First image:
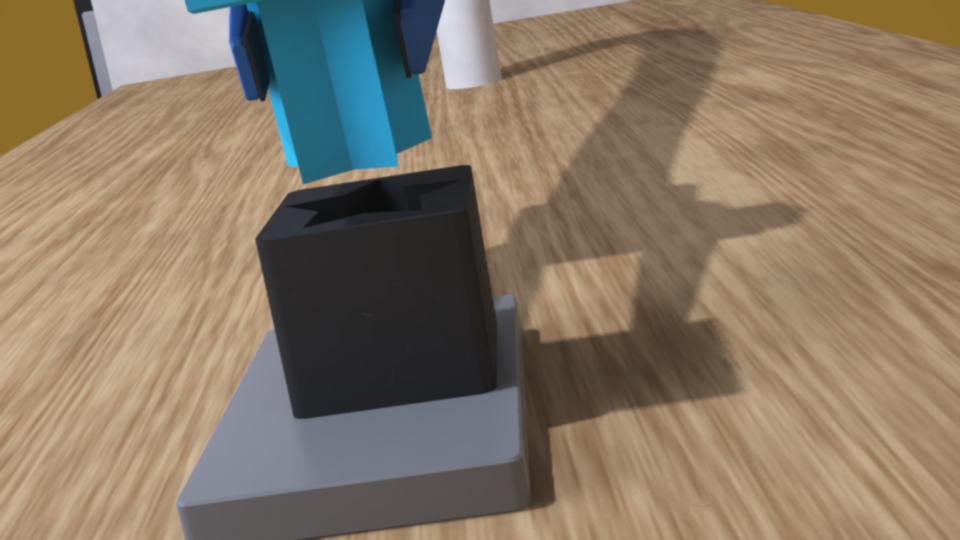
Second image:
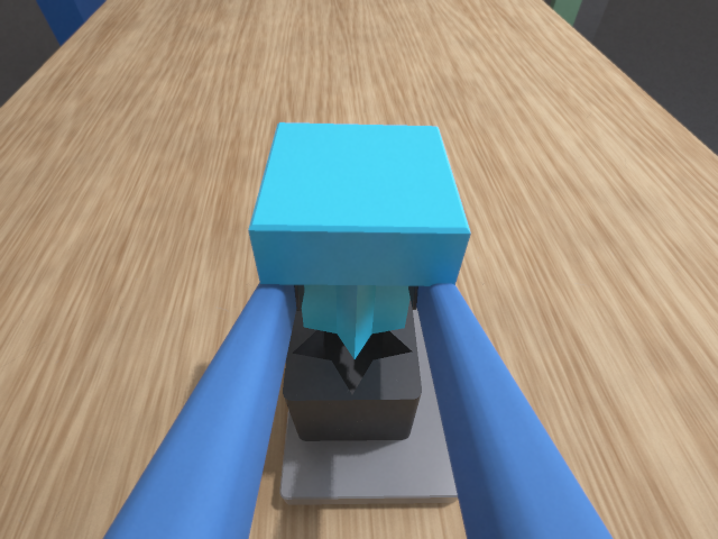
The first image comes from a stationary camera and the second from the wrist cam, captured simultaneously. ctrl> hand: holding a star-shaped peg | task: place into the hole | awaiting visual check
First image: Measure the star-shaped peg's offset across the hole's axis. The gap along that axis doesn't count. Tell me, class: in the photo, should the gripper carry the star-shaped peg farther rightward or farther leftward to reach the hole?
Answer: It should carry it farther rightward.

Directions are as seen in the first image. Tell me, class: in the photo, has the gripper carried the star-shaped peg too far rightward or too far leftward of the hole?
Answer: It has carried it too far leftward.

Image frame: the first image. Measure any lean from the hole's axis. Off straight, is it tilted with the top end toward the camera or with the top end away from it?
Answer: Top toward

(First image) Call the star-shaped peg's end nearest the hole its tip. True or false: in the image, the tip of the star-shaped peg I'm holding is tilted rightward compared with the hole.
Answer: True

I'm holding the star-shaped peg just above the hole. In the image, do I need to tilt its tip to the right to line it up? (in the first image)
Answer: No

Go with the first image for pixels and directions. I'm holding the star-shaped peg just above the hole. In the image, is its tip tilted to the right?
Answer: Yes

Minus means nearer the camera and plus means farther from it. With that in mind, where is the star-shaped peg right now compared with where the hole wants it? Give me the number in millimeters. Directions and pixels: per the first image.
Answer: -2.2 mm
